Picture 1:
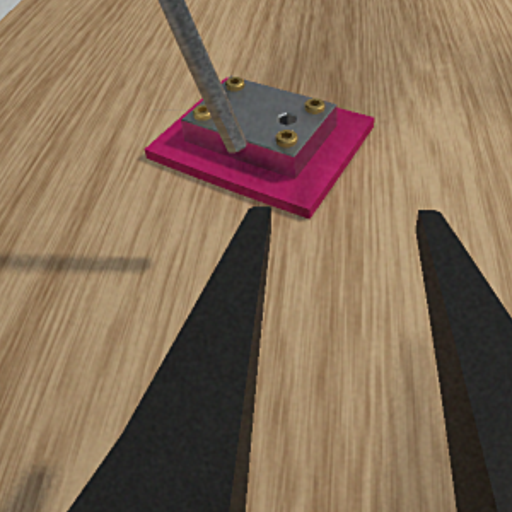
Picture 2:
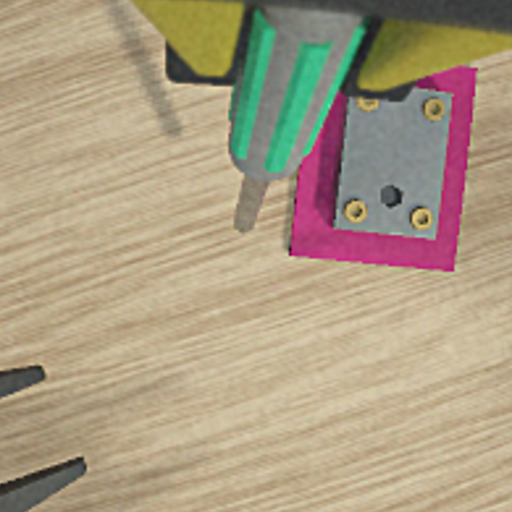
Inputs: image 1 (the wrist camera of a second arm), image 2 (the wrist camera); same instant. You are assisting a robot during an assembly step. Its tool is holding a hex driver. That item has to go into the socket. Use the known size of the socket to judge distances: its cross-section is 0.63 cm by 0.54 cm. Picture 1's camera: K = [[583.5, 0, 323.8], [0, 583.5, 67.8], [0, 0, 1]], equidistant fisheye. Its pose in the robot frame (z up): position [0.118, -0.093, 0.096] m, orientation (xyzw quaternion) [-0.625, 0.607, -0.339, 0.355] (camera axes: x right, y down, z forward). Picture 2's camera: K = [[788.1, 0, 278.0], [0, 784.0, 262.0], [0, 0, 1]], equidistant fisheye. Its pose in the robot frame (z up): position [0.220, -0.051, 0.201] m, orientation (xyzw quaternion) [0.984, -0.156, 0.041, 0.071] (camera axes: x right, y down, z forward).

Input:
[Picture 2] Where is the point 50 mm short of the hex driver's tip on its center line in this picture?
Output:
x=265, y=149
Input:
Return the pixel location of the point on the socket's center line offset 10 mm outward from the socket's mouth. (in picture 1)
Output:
x=285, y=92
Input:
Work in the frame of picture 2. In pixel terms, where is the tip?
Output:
x=243, y=223
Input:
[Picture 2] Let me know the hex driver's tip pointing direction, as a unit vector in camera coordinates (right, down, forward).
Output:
[-0.12, 0.23, 0.97]
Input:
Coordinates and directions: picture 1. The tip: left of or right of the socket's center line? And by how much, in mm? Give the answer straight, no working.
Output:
left, 14.1 mm
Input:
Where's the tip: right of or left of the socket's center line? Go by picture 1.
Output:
left
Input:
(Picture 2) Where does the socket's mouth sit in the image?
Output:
x=391, y=196
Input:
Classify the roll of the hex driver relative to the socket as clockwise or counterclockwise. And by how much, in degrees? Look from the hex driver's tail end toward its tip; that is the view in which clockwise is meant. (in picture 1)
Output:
Unclear from this view: somewhere between 26° clockwise and 6° counterclockwise. A closer look or another angle would help.
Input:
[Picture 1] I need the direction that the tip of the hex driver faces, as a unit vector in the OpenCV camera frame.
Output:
[0.33, 0.87, 0.36]
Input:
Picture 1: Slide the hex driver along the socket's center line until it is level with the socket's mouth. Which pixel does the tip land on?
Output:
x=246, y=212
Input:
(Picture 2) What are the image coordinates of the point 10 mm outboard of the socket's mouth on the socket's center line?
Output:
x=400, y=197
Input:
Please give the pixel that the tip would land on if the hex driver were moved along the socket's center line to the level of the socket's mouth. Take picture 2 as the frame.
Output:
x=238, y=217
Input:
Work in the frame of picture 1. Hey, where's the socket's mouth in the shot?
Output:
x=287, y=118
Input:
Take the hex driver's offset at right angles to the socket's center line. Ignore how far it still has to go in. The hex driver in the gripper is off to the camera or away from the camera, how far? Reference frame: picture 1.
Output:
To the camera, 40.7 mm.
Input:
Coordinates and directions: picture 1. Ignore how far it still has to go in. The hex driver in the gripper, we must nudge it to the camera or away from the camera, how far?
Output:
Away from the camera, 40.7 mm.
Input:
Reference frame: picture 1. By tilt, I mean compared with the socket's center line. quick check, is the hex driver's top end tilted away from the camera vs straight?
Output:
yes
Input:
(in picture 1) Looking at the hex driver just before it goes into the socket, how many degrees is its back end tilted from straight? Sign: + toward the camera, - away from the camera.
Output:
-11°
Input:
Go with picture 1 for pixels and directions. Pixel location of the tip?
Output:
x=238, y=147
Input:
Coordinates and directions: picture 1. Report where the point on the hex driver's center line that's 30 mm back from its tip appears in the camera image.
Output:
x=187, y=36
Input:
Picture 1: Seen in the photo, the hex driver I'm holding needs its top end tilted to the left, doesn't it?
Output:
No
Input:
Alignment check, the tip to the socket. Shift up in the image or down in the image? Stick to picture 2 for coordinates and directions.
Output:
up
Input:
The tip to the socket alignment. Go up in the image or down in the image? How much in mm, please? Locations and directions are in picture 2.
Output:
up, 5.9 mm
